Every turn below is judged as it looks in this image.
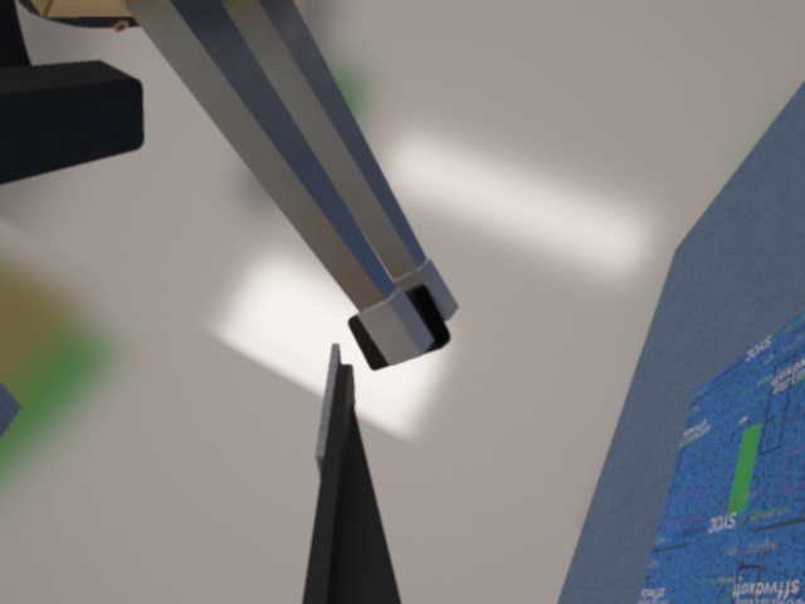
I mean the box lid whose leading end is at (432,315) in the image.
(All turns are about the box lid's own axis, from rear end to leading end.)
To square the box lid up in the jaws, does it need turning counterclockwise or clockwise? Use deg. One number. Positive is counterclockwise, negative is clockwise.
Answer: 9
